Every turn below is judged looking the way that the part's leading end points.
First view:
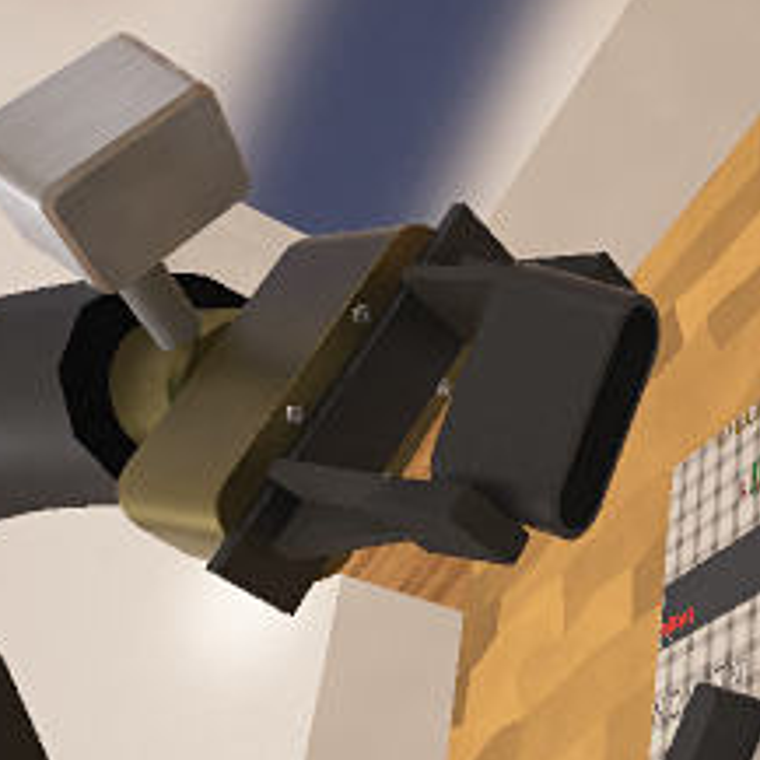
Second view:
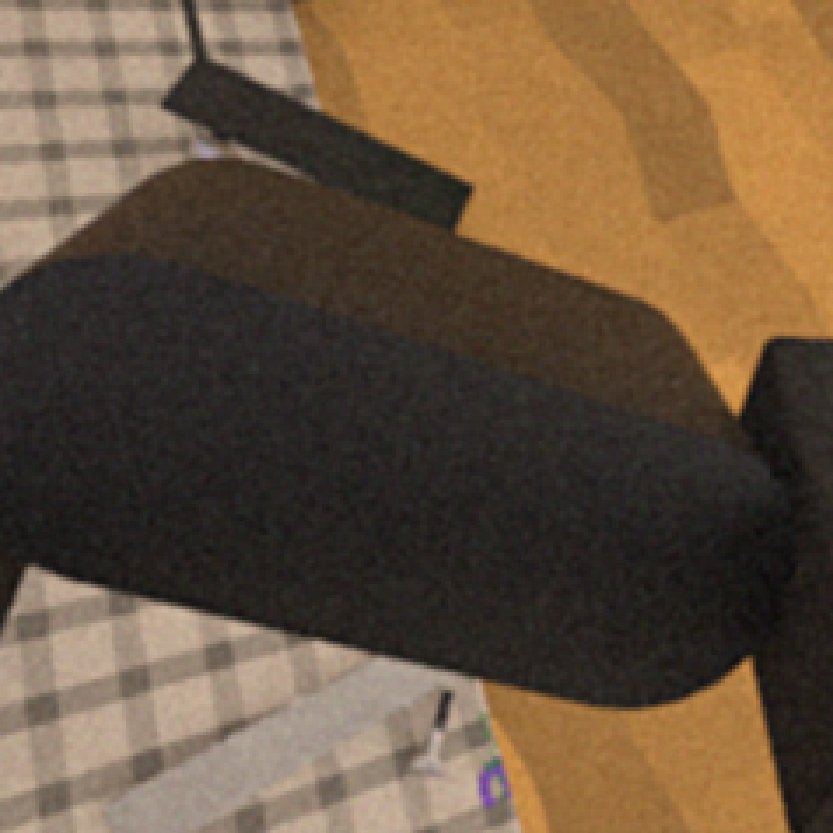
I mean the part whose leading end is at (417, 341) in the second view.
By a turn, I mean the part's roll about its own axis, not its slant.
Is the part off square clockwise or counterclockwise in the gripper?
clockwise
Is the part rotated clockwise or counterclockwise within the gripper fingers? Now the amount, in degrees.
clockwise, 17 degrees
